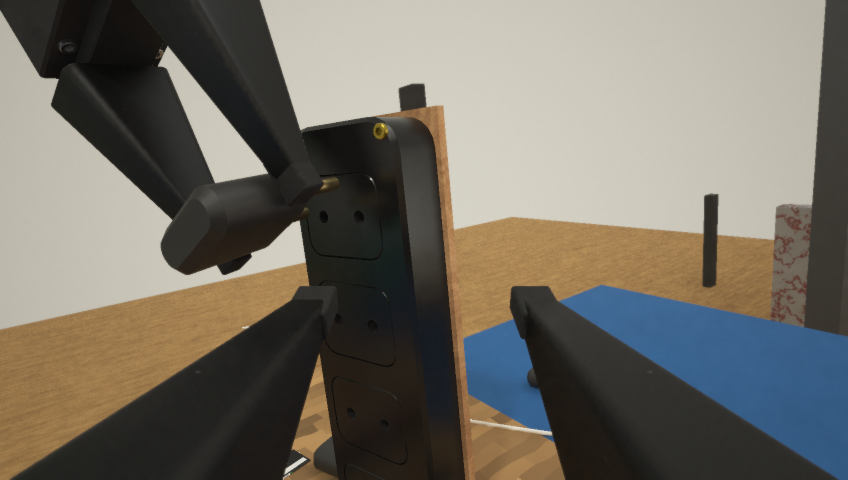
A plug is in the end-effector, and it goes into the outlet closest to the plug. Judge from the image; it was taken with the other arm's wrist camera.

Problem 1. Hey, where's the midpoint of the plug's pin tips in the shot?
(320, 198)
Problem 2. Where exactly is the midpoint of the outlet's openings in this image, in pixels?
(340, 217)
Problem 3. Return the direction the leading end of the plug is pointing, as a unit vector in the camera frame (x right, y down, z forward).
[0.51, -0.27, 0.82]
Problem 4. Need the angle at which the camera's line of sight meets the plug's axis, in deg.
45 deg
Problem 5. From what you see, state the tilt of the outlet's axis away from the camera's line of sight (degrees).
48 deg
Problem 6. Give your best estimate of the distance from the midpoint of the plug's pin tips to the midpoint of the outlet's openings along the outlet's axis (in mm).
11 mm
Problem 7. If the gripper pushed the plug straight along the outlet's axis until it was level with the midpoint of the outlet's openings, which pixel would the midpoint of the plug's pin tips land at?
(343, 193)
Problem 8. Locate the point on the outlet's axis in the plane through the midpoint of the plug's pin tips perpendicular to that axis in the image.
(318, 222)
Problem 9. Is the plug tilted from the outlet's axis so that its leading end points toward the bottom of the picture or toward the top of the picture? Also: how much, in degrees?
up, 4 deg
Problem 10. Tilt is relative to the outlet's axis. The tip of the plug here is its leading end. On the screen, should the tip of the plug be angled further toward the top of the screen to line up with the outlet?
No
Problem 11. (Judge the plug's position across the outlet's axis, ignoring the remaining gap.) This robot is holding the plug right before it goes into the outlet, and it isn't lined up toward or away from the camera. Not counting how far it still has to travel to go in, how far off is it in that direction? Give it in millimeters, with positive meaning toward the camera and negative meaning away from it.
+4 mm
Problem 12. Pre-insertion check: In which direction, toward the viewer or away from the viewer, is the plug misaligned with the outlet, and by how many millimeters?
Toward the viewer, 4 mm
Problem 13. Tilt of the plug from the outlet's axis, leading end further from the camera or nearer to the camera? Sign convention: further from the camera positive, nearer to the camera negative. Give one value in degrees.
+5
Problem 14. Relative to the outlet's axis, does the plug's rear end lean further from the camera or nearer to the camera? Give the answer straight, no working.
nearer
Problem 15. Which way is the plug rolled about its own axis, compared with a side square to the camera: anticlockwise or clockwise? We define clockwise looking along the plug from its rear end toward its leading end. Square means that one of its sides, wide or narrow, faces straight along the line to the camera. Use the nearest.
anticlockwise
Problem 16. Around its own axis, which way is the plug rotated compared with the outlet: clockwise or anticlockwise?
anticlockwise
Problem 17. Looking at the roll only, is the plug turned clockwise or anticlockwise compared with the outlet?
anticlockwise
